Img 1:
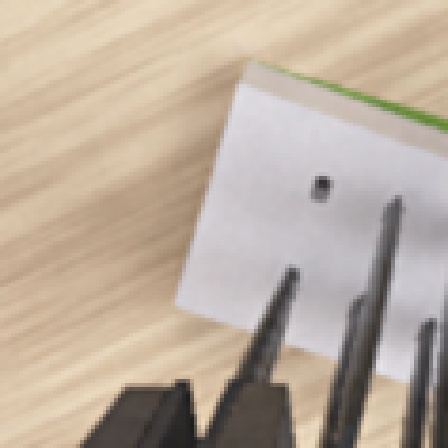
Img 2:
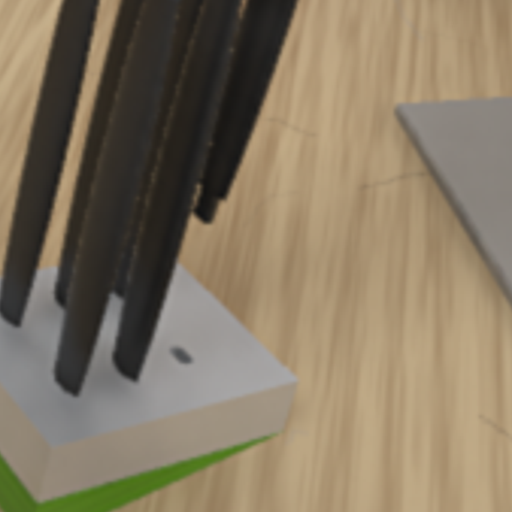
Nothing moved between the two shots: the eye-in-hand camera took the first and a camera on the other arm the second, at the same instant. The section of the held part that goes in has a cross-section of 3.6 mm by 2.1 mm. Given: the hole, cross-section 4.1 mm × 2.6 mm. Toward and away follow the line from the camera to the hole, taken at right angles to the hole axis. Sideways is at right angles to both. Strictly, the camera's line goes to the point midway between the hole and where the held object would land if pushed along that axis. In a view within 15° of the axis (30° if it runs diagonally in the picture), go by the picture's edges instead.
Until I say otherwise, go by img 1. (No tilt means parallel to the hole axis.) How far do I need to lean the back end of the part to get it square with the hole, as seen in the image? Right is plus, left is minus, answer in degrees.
3°
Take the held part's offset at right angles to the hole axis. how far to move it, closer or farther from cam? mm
closer, 3.5 mm
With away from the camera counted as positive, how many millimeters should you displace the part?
-3.5 mm
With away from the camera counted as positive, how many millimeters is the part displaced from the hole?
3.5 mm
